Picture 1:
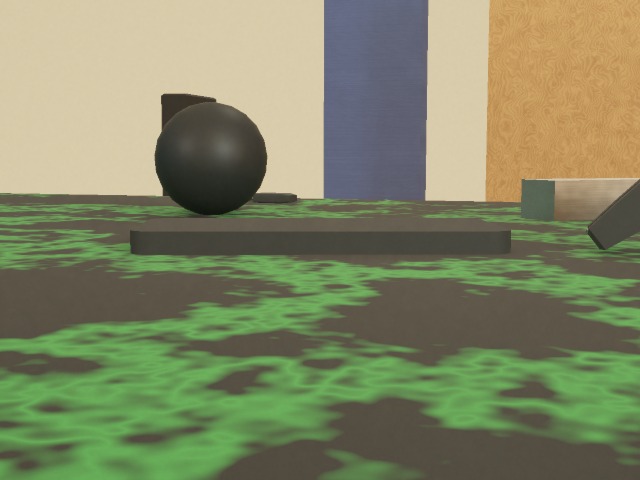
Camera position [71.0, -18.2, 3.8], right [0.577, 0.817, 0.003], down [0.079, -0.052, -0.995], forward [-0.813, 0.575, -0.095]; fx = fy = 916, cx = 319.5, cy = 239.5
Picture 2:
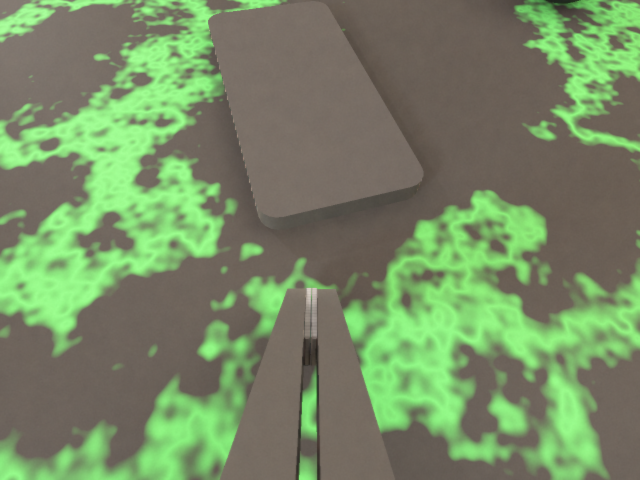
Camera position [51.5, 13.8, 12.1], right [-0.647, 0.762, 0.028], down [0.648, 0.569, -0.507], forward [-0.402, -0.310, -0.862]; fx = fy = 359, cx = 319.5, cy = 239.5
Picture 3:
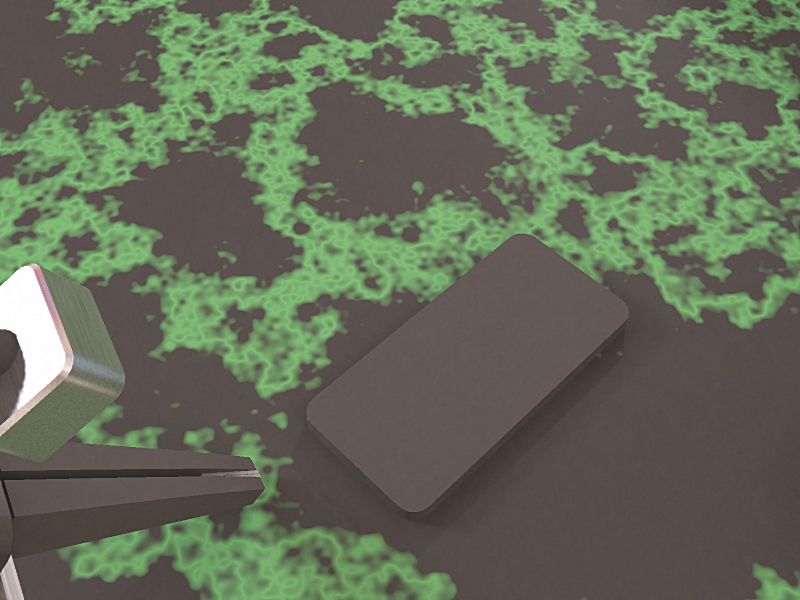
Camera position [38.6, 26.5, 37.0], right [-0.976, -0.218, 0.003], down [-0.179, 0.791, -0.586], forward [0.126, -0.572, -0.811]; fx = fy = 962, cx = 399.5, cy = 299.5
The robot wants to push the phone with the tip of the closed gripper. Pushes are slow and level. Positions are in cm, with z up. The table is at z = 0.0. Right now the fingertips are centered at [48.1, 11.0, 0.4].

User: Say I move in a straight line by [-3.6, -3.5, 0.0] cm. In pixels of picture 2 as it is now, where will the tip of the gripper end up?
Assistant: [305, 184]

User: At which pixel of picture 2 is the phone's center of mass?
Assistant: [299, 92]

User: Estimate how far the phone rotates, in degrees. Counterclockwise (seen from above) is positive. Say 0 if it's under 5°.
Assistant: 0
